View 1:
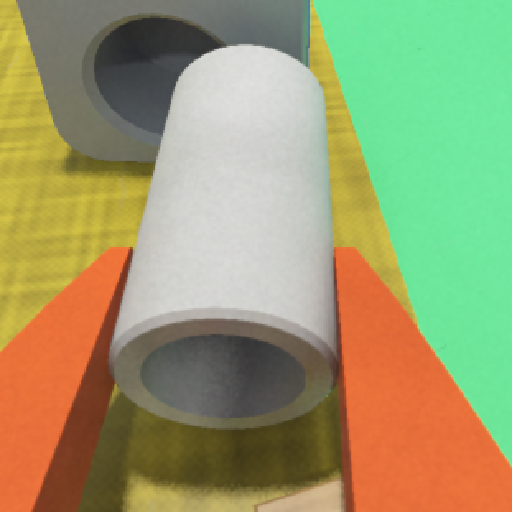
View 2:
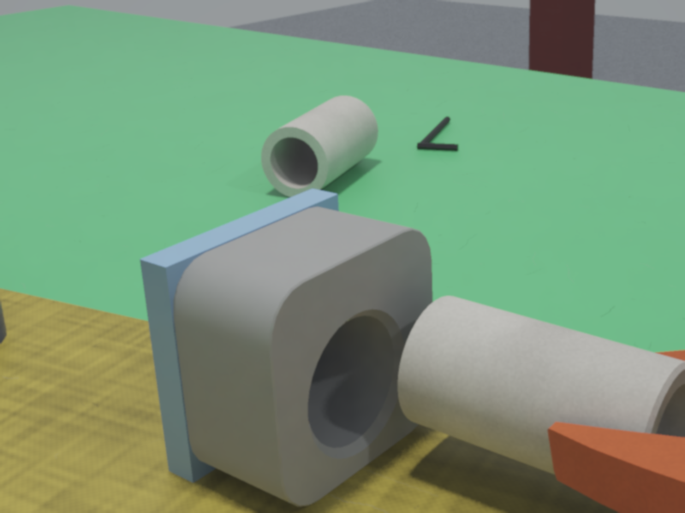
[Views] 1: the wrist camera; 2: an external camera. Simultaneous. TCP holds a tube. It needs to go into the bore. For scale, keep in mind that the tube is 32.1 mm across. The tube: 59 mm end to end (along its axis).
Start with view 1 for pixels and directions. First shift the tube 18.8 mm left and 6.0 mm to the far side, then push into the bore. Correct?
No. Tilt the tube's back end 3° left, pivoting on its leading end. Then make that move, and slide it straight in.
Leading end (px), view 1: (249, 109)
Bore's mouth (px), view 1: (164, 86)
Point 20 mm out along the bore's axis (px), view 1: (143, 145)
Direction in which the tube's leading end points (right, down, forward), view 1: [0.00, -0.64, 0.77]
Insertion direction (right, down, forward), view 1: [0.04, -0.61, 0.79]
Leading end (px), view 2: (435, 359)
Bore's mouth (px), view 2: (359, 384)
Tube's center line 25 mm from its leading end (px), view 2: (526, 389)
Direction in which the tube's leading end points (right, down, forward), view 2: [-0.79, -0.22, 0.57]
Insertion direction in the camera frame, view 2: [-0.77, -0.20, 0.61]
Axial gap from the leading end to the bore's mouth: 8.0 mm
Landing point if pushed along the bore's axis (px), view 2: (408, 351)
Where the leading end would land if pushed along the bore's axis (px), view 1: (253, 86)

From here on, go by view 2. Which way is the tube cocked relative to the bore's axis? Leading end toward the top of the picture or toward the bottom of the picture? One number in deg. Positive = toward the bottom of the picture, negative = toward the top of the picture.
0
